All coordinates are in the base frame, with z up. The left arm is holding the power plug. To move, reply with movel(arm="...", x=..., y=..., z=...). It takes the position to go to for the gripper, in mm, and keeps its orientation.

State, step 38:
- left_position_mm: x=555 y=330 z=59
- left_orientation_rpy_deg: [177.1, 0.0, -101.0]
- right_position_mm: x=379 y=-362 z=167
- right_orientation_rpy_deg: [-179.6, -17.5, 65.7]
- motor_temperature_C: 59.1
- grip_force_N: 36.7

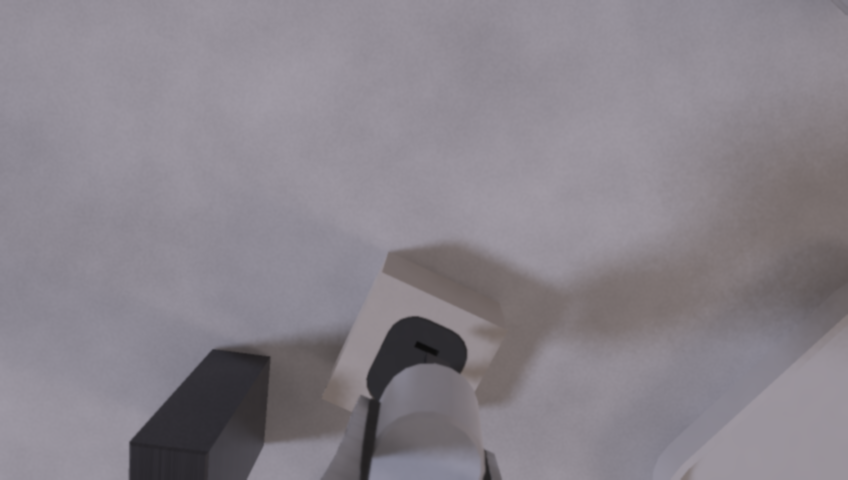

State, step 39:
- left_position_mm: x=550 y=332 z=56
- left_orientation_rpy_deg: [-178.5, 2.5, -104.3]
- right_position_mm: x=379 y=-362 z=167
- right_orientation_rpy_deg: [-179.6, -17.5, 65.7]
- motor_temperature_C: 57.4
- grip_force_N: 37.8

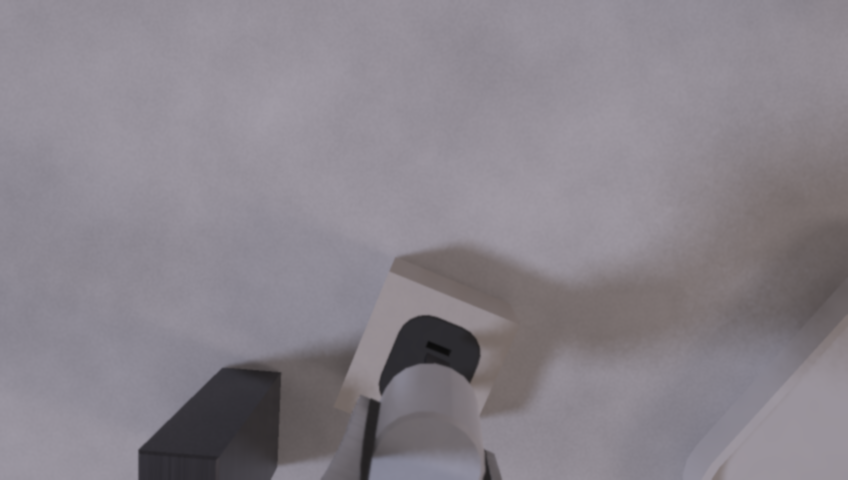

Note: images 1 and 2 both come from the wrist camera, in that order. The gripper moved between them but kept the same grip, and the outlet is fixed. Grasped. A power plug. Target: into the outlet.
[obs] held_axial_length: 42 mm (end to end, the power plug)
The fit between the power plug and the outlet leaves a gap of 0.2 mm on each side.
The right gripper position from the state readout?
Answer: x=379 y=-362 z=167
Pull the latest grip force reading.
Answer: 37.8 N
